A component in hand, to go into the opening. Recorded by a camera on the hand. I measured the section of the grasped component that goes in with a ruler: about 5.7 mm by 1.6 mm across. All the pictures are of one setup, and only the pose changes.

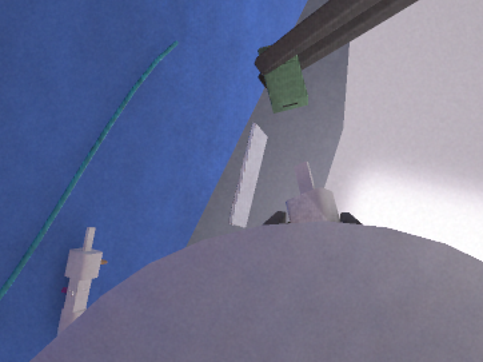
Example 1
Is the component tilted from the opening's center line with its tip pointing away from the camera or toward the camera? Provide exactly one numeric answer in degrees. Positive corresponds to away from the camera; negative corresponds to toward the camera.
+10
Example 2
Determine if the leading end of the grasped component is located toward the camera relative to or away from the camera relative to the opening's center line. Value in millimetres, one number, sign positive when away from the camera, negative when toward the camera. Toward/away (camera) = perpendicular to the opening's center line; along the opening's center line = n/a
-2
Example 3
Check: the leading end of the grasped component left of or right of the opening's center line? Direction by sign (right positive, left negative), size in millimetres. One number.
-2
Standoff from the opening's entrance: 25 mm

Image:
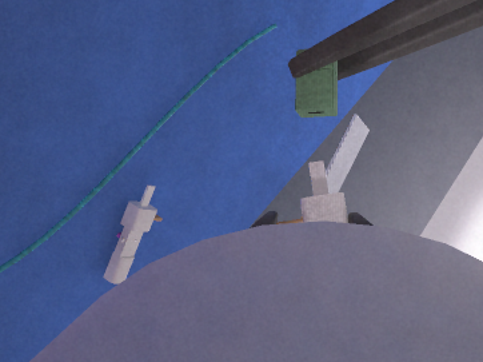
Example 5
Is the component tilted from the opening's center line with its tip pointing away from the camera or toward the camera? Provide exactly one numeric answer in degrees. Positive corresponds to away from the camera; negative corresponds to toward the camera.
+2
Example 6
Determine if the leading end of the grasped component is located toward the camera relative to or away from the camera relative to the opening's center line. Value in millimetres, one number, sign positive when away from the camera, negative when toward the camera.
-1
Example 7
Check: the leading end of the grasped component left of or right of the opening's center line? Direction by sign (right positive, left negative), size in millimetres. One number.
0
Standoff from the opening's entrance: 19 mm

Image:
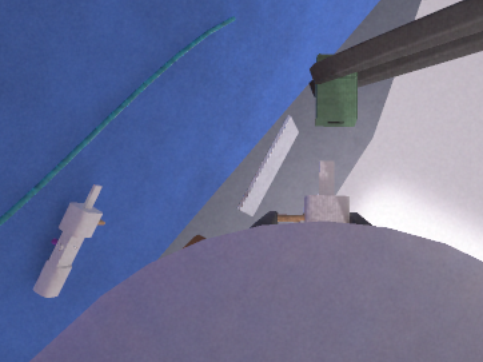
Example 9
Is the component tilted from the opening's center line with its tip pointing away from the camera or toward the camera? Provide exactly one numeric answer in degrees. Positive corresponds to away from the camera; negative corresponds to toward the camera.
0
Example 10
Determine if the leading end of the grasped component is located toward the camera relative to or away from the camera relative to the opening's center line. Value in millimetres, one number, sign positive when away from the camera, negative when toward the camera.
+7
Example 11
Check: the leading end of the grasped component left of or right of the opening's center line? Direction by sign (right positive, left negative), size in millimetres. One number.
-3
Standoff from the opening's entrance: 13 mm

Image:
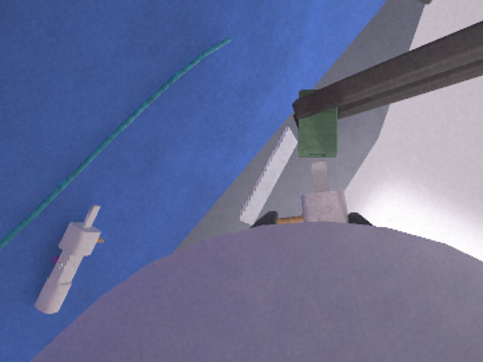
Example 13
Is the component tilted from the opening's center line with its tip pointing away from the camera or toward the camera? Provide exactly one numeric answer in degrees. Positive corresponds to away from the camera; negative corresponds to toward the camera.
+9
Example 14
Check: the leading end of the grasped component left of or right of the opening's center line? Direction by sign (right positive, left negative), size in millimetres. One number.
0
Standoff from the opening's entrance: 3 mm

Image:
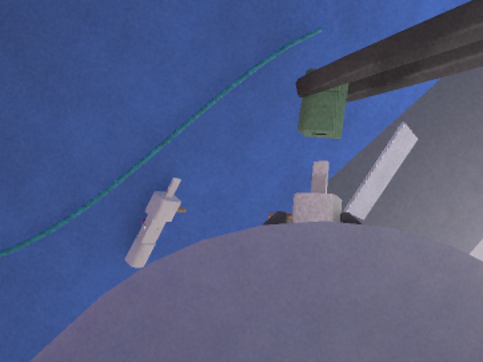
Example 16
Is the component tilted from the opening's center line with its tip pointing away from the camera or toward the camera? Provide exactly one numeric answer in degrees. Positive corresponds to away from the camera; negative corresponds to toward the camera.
+6
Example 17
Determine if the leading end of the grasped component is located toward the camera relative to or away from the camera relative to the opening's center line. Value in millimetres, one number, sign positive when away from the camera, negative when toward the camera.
+1
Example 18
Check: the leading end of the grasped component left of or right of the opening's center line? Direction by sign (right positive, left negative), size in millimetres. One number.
+2
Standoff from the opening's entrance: 10 mm
